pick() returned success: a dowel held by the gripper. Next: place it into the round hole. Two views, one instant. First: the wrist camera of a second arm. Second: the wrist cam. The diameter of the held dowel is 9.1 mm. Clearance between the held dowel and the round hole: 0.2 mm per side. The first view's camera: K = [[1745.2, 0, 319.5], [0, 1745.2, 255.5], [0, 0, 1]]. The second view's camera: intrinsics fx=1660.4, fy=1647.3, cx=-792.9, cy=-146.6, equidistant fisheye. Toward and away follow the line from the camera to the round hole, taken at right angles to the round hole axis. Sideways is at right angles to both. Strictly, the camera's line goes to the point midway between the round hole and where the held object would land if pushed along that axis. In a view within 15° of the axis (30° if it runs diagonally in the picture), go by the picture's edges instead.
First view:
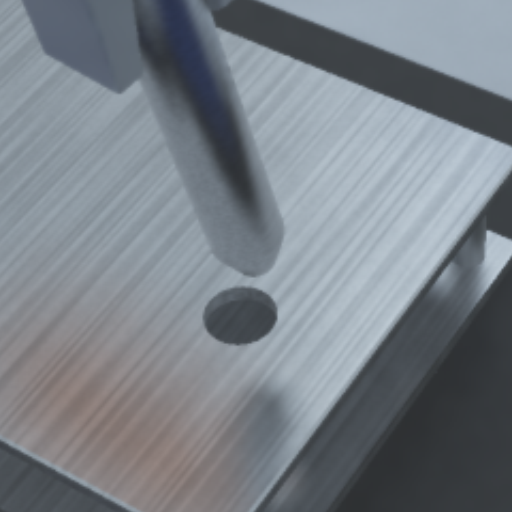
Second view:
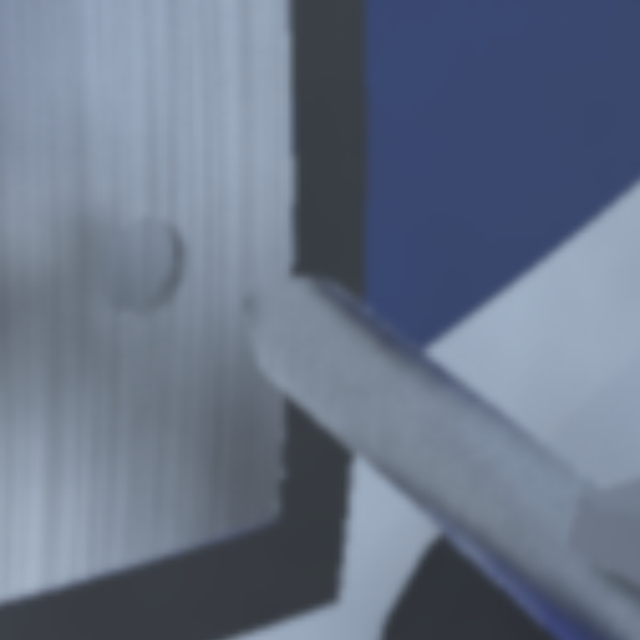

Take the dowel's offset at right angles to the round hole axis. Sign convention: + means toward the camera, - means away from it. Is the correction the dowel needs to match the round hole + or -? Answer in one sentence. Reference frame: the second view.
The correction is +.
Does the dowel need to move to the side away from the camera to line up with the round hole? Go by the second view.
No
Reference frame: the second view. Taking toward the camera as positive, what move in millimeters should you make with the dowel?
3.8 mm
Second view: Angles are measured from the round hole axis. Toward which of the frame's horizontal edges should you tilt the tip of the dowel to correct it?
Toward the bottom edge
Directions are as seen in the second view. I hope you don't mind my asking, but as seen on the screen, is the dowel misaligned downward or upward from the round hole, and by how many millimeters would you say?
Upward, 1.5 mm
